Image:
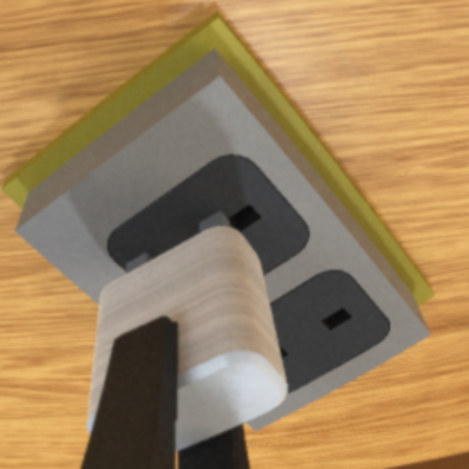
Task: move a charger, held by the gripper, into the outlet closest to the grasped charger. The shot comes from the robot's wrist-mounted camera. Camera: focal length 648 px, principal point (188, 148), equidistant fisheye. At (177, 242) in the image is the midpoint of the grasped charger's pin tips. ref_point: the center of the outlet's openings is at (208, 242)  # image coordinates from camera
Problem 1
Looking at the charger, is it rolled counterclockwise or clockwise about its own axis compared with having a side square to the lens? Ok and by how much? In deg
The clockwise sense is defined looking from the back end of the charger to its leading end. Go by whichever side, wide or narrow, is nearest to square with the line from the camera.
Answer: 31 deg counterclockwise
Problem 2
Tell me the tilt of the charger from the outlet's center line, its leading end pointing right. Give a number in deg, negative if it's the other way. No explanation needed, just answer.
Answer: -1
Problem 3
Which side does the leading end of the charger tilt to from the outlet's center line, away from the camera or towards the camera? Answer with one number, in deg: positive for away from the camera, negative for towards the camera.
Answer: 1
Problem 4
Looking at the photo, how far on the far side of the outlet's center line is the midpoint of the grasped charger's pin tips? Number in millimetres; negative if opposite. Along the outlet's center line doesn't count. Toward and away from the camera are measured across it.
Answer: -0.9
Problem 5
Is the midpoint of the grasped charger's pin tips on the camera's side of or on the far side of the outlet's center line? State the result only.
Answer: camera's side
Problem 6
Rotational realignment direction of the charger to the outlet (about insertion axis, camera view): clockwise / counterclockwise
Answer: counterclockwise
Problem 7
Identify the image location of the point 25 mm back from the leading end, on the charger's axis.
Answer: (180, 306)
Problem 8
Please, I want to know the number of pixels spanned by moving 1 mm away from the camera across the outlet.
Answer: 3.2
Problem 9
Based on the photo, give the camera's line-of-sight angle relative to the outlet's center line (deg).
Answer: 36
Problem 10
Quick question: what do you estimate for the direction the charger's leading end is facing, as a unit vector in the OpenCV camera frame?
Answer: [-0.04, -0.44, 0.90]
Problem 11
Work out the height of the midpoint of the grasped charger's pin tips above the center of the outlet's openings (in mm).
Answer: 0.6
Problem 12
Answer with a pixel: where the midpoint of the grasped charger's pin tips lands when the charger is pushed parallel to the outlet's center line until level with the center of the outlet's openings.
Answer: (177, 240)
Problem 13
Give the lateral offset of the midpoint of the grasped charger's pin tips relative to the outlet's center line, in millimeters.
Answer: 8.0
